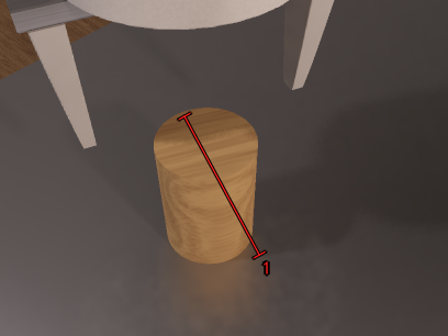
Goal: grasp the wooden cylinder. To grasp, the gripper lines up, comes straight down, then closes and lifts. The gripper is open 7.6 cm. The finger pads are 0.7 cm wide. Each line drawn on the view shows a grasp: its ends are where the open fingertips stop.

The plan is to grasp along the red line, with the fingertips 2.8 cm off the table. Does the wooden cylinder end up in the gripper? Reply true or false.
true
